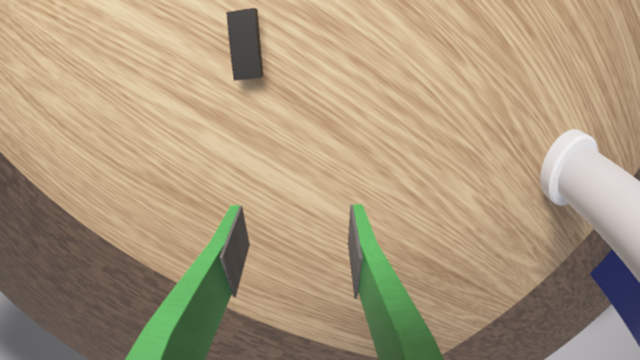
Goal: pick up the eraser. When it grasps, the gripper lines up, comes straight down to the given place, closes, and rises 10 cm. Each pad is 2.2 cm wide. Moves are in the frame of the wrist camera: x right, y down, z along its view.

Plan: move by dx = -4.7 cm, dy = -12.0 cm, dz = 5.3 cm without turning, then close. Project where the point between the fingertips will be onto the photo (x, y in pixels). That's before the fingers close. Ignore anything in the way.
(237, 36)

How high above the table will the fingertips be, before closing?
1.7 cm

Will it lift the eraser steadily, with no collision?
No.
